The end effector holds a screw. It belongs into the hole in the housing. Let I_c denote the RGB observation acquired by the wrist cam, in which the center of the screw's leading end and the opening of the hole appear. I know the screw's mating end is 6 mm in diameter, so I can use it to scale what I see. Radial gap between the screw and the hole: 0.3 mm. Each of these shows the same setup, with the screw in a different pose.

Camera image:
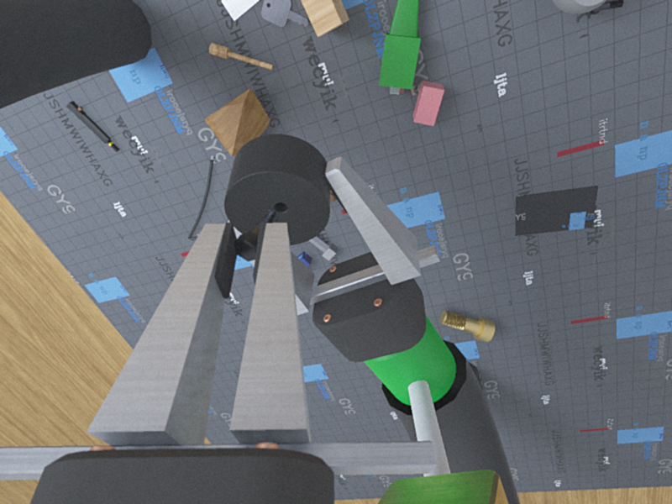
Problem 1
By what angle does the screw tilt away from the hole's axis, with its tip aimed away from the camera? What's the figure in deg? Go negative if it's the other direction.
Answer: 7.4
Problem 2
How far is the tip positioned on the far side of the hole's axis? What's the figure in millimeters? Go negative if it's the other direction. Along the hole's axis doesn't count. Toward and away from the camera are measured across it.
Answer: -17.3
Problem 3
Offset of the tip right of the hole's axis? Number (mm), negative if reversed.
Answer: -3.3
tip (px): (272, 215)
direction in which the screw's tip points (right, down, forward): [0.28, -0.62, 0.73]

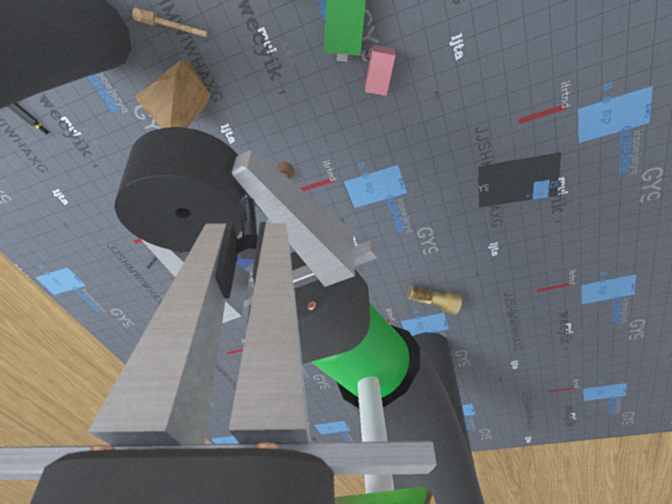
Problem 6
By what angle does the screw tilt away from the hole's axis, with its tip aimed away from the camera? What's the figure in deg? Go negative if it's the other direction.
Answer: -4.5
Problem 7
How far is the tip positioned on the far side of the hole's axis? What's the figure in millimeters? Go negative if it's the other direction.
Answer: -16.7
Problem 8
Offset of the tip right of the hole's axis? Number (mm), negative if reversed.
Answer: 24.3
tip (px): (247, 200)
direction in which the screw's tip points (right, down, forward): [-0.16, -0.88, 0.46]

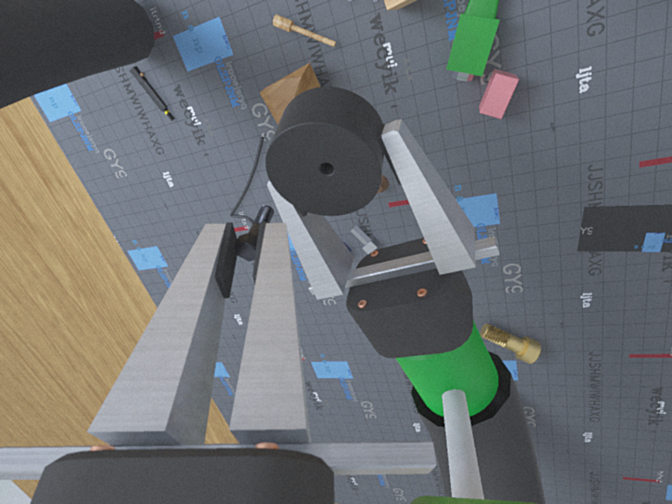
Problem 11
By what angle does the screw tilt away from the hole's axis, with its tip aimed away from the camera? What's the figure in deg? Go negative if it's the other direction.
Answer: 2.3
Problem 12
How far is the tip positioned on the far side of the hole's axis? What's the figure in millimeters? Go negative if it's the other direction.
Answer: 11.5
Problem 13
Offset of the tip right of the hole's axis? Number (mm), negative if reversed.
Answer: -18.6
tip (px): (267, 210)
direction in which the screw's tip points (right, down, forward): [0.20, -0.72, 0.67]
